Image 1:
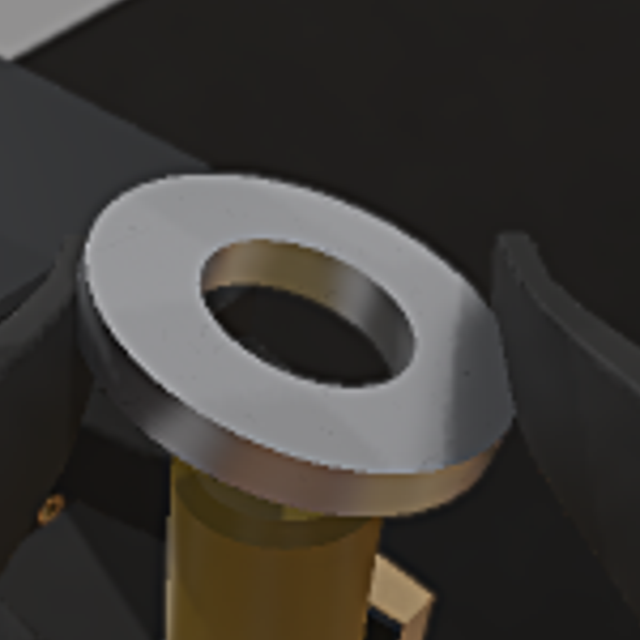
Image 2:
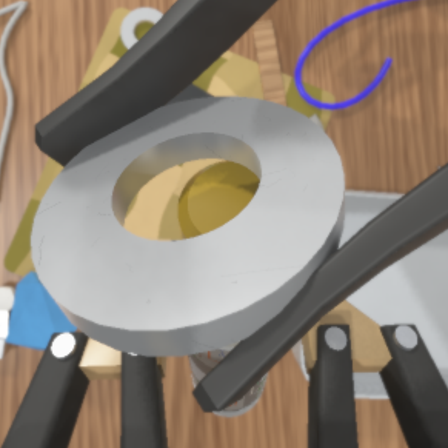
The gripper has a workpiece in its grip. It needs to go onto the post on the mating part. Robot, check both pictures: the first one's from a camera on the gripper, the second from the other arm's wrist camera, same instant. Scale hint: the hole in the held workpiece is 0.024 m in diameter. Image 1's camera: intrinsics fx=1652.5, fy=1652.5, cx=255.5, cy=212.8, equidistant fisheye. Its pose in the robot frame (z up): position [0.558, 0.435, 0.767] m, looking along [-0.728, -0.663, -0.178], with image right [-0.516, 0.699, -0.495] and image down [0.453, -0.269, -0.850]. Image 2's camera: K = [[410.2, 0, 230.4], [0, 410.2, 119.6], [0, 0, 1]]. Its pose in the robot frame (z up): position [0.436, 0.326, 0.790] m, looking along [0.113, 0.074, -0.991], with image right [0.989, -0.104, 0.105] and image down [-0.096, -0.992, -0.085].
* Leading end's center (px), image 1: (288, 355)
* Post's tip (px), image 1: (280, 458)
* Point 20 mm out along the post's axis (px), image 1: (294, 305)
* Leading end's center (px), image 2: (194, 206)
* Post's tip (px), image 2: (237, 200)
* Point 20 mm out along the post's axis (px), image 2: (241, 128)
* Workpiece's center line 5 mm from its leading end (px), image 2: (187, 184)
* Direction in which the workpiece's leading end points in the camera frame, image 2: [0.17, 0.81, 0.56]
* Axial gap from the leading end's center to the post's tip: 6.6 mm
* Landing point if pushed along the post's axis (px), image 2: (196, 226)
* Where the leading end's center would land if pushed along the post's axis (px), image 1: (284, 402)
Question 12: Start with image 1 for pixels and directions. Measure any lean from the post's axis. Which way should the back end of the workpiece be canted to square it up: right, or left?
It should be canted left.
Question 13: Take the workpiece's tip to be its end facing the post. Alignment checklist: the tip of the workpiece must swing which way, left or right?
right
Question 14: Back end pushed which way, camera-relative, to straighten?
Toward the camera.
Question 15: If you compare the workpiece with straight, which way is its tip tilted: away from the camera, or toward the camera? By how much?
Toward the camera, 2 degrees
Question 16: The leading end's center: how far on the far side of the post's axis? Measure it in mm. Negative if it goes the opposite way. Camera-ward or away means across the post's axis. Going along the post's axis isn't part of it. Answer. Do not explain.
9.1
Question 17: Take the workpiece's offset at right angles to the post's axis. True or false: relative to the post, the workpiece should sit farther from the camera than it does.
False
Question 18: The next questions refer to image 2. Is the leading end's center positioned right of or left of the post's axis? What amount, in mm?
Left, 7.5 mm
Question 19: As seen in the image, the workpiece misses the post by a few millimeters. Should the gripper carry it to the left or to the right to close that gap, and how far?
To the right, 7.5 mm
